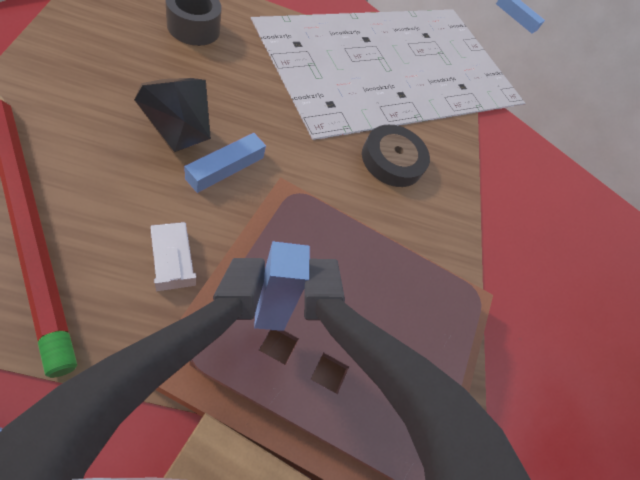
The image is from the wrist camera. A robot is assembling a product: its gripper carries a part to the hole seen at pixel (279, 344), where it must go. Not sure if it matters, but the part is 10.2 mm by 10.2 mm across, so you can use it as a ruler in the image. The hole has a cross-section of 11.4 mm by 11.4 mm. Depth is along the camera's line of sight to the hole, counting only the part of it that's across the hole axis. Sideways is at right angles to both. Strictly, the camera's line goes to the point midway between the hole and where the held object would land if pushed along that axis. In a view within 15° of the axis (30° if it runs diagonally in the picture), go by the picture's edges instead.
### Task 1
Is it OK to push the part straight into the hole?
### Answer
No. Roll the part 24.7° clockwise, as seen from its back end. Move the part 8.1 mm right and 2.0 mm towards the camera. Then push it straight in.
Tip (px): [270, 315]
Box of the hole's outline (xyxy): [258, 324, 299, 365]
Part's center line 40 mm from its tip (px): [288, 264]
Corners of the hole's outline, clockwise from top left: [273, 324], [299, 338], [285, 365], [258, 350]
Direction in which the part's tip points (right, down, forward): [-0.22, 0.49, 0.84]
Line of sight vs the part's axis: 21.1°
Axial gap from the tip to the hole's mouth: 16.6 mm
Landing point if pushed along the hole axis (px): [263, 329]
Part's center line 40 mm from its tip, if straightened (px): [292, 267]
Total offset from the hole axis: 8.3 mm
